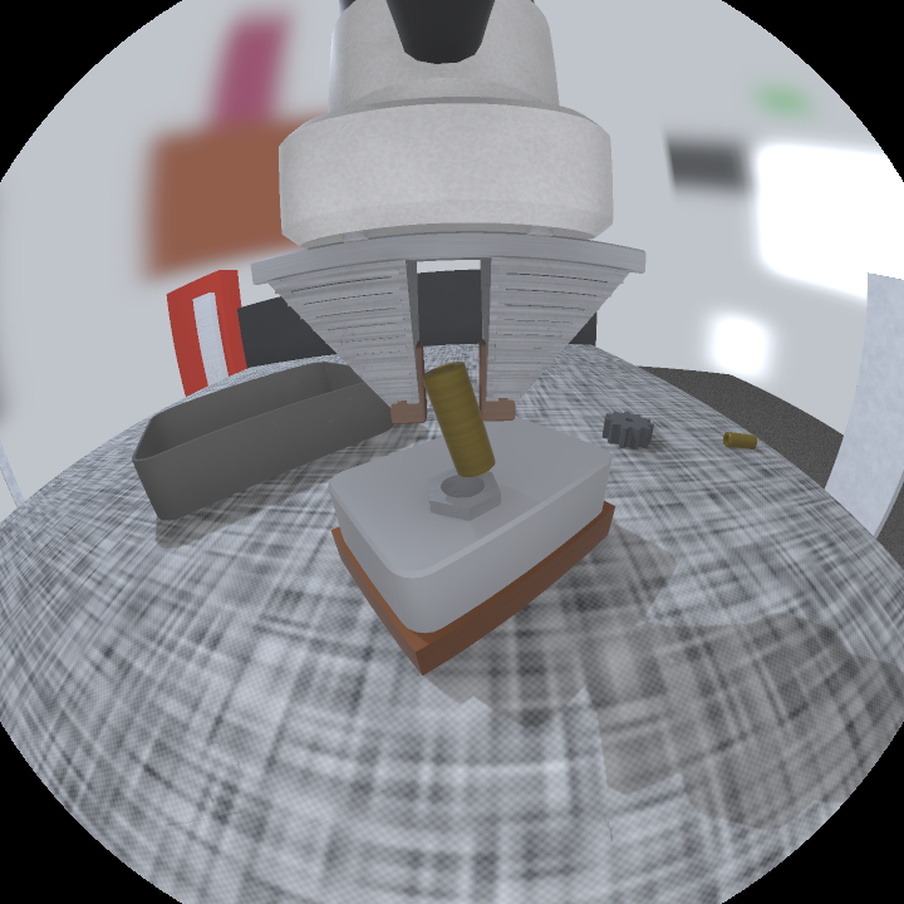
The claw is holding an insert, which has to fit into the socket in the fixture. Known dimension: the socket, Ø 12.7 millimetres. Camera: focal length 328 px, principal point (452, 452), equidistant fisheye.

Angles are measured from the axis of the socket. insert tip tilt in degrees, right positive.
15
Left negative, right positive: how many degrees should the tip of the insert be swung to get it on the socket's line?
-15°
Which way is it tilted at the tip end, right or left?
right
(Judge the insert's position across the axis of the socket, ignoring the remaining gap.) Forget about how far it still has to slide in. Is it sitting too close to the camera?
No
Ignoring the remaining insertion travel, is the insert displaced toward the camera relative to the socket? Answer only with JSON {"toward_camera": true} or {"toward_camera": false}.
{"toward_camera": false}
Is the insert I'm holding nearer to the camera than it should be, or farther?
It's farther than it should be.
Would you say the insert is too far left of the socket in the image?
No
